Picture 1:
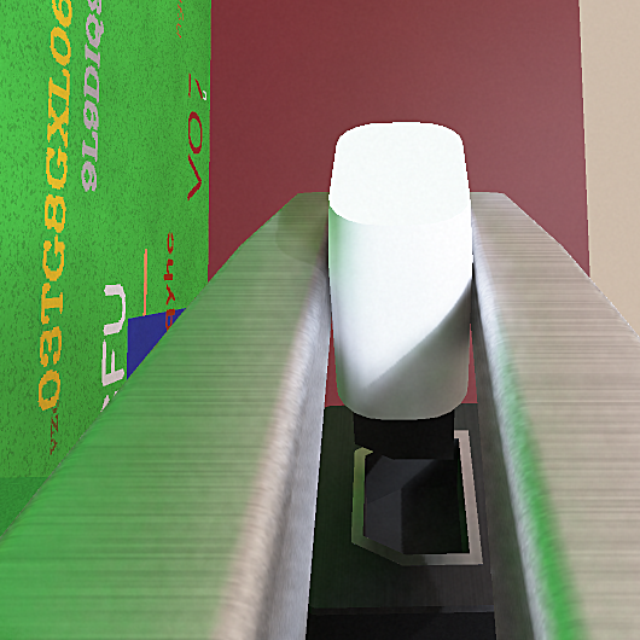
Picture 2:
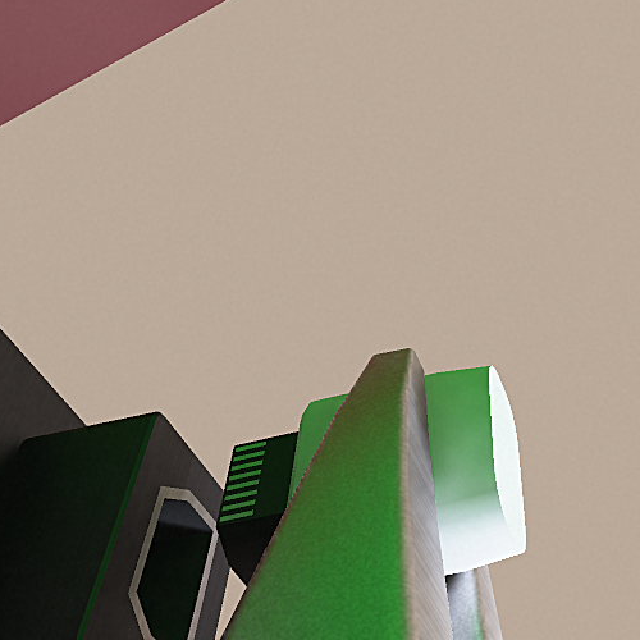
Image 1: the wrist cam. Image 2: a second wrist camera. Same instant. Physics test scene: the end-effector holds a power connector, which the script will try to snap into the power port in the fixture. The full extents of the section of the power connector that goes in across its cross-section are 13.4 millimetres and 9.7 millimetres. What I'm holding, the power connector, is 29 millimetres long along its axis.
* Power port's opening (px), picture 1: [414, 493]
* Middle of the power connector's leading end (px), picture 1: [403, 410]
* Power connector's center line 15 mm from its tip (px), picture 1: [401, 295]
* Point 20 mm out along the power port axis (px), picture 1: [414, 348]
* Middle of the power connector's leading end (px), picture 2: [244, 510]
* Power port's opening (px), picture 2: [175, 569]
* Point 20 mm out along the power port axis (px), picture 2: [357, 536]
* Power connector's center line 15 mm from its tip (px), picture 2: [378, 482]
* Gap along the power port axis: 0.7 cm
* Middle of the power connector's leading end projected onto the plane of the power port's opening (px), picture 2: [182, 522]
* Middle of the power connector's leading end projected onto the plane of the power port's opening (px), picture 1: [403, 457]
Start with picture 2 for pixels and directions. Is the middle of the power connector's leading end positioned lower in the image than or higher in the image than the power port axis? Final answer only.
Higher
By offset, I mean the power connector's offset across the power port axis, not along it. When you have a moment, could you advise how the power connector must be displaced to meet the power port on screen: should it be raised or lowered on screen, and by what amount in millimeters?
Lowered, 4 mm
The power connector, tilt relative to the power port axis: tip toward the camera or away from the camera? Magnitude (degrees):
0 degrees
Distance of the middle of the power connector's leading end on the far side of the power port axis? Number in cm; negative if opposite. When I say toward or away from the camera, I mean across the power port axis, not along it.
+0.2
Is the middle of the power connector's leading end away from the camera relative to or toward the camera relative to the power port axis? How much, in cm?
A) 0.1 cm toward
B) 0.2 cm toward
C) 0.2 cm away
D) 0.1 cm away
C
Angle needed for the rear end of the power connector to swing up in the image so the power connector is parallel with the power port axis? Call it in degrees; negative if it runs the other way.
-1
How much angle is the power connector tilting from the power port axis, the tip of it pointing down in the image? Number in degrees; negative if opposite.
+1
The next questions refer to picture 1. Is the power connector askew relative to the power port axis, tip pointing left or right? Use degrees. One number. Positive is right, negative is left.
0
